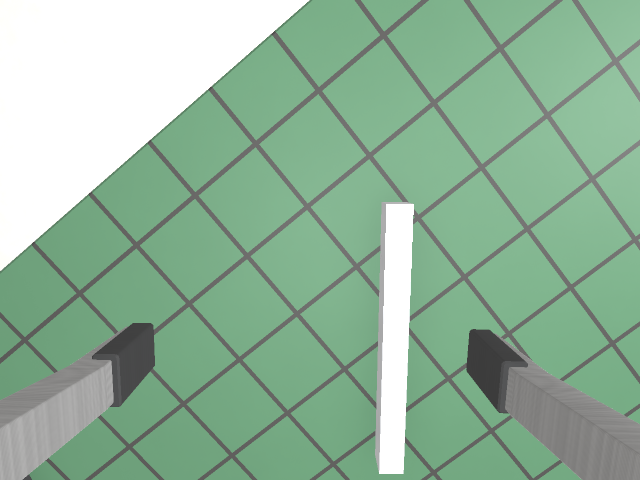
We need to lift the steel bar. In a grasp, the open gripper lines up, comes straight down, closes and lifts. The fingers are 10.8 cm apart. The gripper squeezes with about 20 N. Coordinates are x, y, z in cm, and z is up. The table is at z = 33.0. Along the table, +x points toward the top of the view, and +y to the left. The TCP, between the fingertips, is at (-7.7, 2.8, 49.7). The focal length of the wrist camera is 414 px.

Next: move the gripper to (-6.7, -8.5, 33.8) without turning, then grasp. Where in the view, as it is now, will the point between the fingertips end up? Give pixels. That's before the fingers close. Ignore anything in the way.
(469, 244)

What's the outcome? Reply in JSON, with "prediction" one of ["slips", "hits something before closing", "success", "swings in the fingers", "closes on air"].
{"prediction": "hits something before closing"}

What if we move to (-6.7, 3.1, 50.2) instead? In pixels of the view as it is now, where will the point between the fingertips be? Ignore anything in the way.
(303, 326)
